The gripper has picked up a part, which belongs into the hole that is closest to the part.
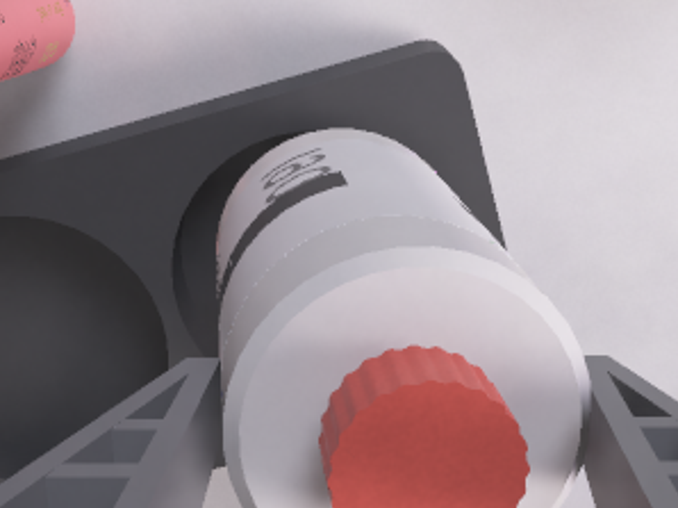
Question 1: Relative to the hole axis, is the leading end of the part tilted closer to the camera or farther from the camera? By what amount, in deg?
0°

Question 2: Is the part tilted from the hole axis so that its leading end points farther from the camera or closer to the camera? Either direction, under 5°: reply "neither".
neither
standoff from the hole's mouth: 5.6 mm

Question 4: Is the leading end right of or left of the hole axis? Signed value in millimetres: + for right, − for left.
+4.6

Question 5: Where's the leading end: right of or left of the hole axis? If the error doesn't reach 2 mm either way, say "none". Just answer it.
right
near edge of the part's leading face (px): (338,137)
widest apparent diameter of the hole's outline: 286 px
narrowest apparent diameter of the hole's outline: 274 px

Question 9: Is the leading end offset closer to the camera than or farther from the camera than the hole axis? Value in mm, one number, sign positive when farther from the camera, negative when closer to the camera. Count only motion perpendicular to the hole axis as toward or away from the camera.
-6.7

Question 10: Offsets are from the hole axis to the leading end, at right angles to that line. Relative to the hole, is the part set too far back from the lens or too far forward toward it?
Too far forward toward the lens, 6.7 mm.
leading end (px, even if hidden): (338,249)

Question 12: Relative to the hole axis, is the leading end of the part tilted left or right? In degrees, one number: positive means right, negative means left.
-5

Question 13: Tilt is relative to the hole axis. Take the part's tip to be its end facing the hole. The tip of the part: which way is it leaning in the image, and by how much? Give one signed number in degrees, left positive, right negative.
5°
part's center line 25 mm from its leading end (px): (353,285)
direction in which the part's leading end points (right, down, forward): [-0.14, -0.34, 0.93]
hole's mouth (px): (315,274)
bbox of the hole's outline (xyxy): [172, 132, 457, 406]
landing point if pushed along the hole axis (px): (338,242)
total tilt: 5°
